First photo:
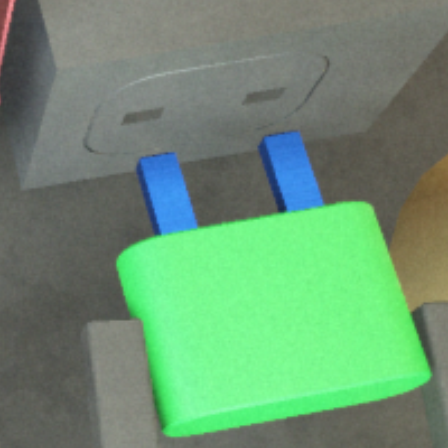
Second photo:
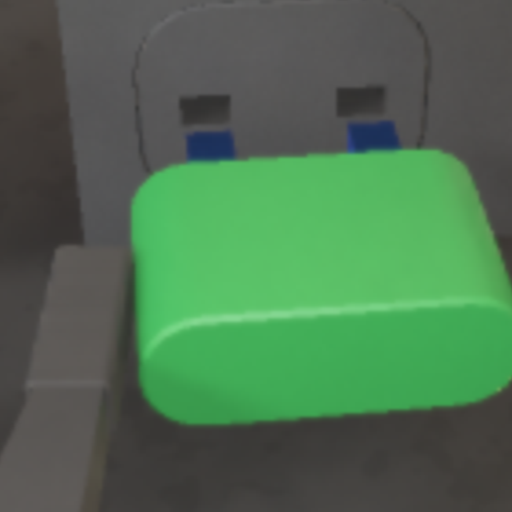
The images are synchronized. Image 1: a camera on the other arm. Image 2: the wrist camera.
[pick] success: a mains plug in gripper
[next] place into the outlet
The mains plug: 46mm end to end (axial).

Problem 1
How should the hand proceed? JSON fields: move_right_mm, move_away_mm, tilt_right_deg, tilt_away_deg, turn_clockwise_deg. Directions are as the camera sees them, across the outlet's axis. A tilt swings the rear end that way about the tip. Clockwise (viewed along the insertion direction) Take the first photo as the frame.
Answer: {"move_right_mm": 0.0, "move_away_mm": 0.0, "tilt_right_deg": 0, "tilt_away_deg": 0, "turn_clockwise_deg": 0}
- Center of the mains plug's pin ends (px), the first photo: (215, 147)
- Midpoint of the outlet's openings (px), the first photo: (203, 106)
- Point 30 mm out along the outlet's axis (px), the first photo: (253, 265)
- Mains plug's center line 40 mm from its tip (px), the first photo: (285, 369)
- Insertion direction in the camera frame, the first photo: [-0.18, -0.91, 0.38]
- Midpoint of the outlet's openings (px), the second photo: (283, 105)
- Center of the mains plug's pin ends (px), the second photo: (289, 137)
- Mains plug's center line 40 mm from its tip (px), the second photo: (329, 329)
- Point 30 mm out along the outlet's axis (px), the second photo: (309, 234)
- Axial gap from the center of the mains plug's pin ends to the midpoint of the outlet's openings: 8 mm
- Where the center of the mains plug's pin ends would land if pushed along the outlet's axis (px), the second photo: (283, 105)
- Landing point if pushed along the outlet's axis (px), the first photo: (203, 106)
